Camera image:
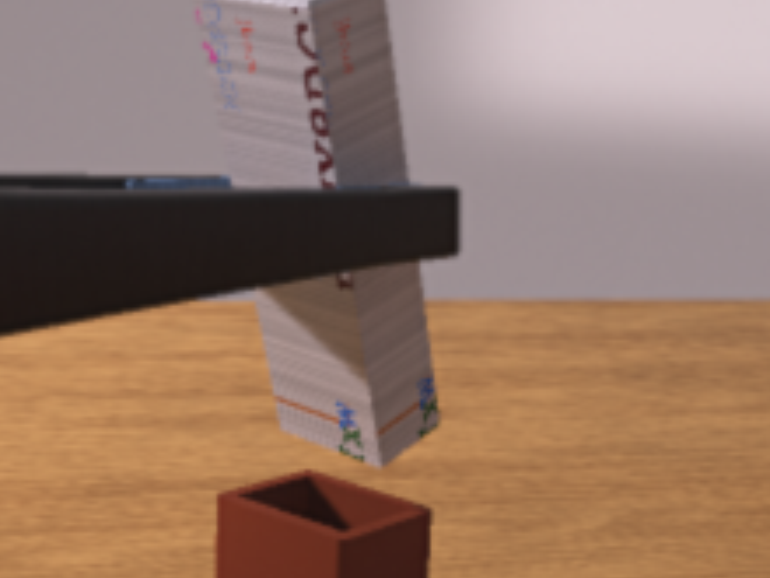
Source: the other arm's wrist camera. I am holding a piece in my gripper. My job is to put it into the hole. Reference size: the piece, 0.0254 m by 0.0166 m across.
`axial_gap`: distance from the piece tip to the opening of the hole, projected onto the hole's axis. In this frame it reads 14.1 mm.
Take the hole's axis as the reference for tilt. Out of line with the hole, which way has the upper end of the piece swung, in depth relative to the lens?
Toward the lens
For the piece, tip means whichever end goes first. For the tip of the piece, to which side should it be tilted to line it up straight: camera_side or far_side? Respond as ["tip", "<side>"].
["tip", "camera_side"]
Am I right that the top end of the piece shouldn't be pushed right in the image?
No
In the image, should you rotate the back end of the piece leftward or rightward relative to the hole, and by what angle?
Rightward, 10°
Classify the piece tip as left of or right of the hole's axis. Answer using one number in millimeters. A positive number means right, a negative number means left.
+6.3
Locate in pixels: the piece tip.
(360, 431)
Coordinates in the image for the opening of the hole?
(324, 502)
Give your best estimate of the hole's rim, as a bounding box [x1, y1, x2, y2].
[236, 475, 412, 531]
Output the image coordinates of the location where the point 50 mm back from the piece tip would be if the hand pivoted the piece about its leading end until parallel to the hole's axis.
(371, 162)
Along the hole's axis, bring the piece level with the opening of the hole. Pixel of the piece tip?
(358, 502)
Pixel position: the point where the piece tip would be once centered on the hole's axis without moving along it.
(326, 430)
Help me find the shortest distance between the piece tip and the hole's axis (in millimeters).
6.3 mm
